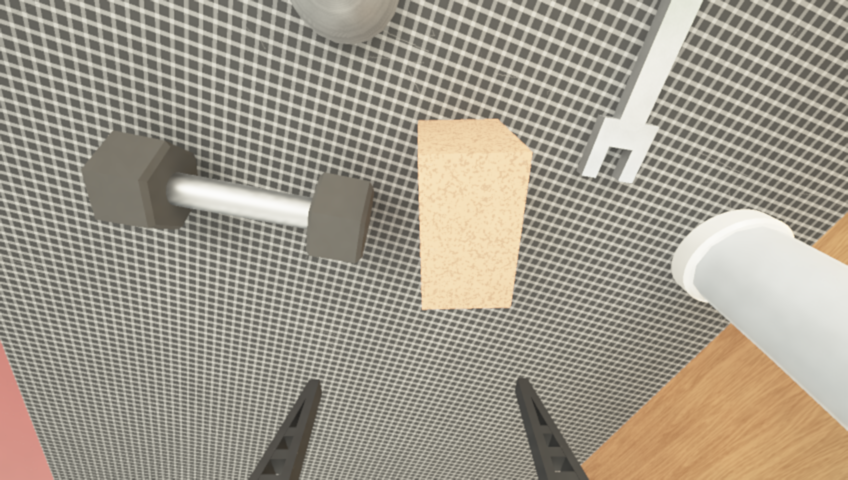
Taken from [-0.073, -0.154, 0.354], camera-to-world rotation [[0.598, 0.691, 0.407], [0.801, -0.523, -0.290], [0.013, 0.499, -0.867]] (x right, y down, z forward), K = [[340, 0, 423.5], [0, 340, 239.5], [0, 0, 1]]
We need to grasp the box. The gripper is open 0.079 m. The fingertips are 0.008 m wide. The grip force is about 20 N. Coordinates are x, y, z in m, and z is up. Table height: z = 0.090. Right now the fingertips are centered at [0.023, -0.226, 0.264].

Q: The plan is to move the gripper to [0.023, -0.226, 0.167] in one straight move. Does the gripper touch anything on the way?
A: Yes
